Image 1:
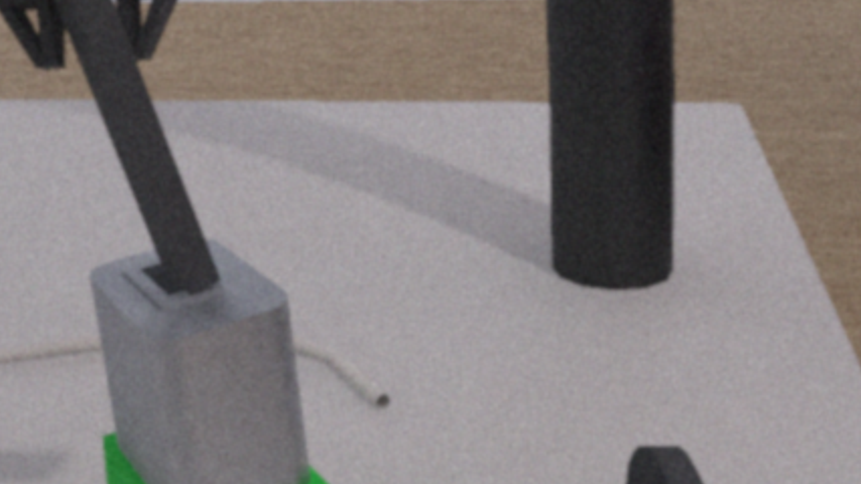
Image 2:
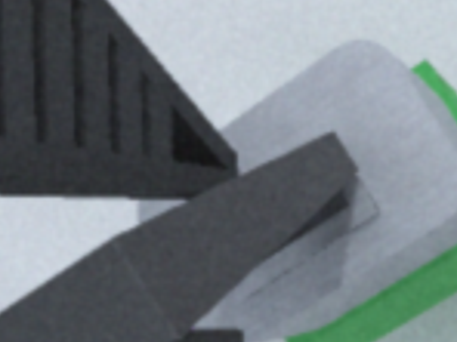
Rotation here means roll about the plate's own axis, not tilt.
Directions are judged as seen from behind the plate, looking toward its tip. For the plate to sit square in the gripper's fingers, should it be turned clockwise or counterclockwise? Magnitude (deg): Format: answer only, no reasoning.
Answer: 30° clockwise

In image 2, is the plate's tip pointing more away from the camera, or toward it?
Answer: away
